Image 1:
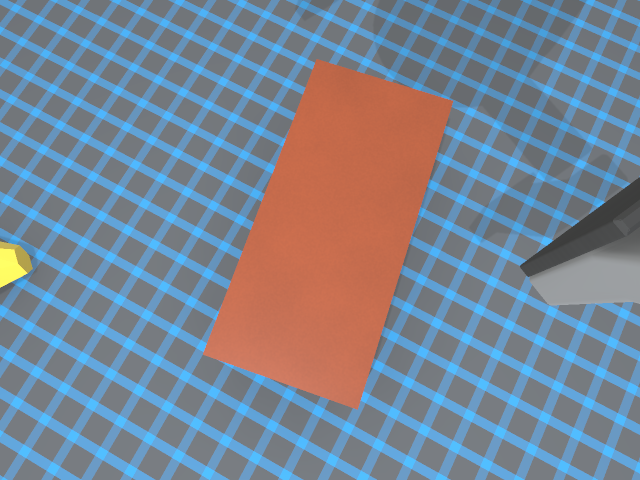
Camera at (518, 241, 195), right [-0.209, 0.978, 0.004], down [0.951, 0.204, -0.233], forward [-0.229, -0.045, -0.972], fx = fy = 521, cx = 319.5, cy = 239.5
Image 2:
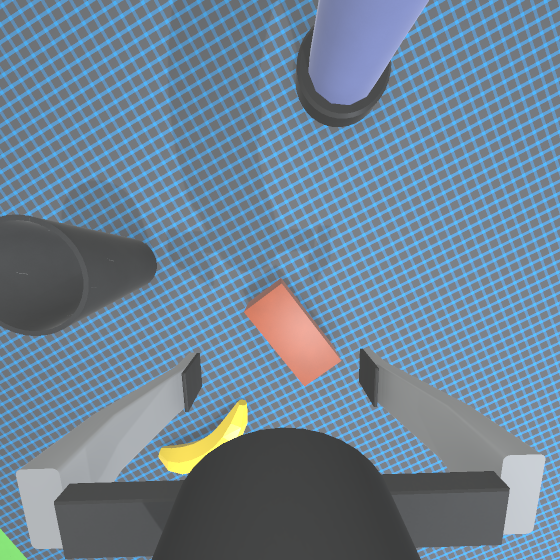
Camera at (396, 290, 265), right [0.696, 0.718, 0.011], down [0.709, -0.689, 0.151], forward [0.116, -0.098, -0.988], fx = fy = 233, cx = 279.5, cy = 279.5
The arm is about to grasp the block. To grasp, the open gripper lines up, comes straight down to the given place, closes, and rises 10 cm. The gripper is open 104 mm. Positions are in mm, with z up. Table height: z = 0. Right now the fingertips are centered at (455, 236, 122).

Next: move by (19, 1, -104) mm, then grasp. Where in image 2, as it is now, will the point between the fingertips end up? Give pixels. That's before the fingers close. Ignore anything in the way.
(291, 328)

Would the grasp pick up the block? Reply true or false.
true
